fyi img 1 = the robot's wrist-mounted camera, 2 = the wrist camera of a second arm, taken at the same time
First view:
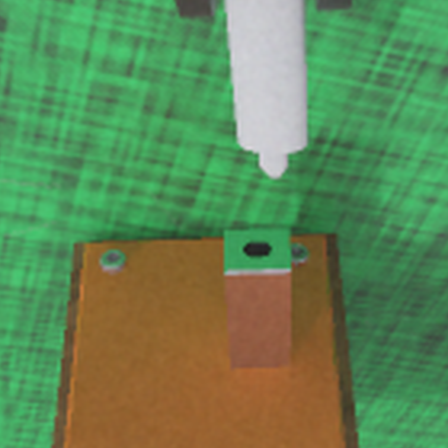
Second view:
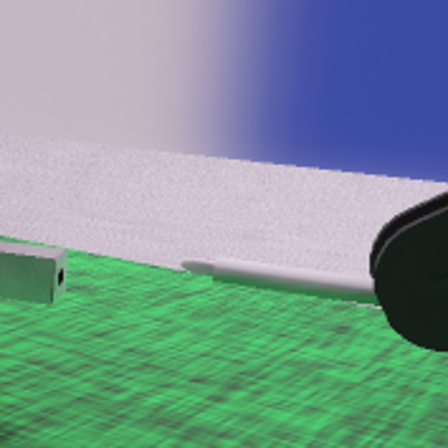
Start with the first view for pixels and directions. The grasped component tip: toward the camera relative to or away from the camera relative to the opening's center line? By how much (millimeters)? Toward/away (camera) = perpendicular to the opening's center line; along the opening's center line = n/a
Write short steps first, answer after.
The first view: tip at (274, 174), opening at (257, 249)
The second view: tip at (181, 264), opening at (60, 276)
Let g be the gap along the axis, d the offset away from the first view's camera, and s the offset to the right in the first view
s ≈ 2.5 mm
In the first view it looks 9.5 mm out along the axis: 0.63 g + 0.77 d - 0.01 s = 9.5
In the second view it looks 20.3 mm out along the axis: 0.97 g + 0.04 d - 0.22 s = 20.3
Solving: g = 21.7 mm, d = -5.4 mm
=> toward, 5.4 mm
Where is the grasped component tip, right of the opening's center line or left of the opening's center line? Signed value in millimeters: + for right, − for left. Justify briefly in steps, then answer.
Tip at (274, 174), opening at (257, 249)
Gap along the axis ≈ 21.7 mm
Pushed straight in, it lands at (274, 278)
Its miss has a component of 17.1 px right
Scale that way ≈ 6.94 px/mm
Offset = 17.1 / 6.94 = 2.5 mm
=> 2.5
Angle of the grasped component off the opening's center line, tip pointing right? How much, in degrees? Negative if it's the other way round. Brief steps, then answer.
Tip at (274, 174)
20 mm back along its center line: (267, 48)
If it were straight, that would be at (274, 52)
The difference has a component of 7.1 px left
At about 8.86 px/mm, that's 7.1 / 8.86 = 0.8 mm
Its rear end leans asin(0.8 / 20) = 2° that way, so its tip points right
=> 2
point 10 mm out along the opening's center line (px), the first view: (256, 203)
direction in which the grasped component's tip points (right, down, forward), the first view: [0.03, 0.68, 0.73]
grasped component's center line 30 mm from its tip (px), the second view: (365, 291)
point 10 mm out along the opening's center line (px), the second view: (115, 284)
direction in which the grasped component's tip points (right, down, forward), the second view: [-0.95, -0.12, 0.28]
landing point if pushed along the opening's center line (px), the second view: (59, 249)
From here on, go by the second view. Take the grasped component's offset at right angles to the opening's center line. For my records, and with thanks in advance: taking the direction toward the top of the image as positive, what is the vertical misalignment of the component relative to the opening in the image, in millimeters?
+4.9 mm
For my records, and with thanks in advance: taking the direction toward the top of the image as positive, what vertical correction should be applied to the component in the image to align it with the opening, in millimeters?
-4.9 mm
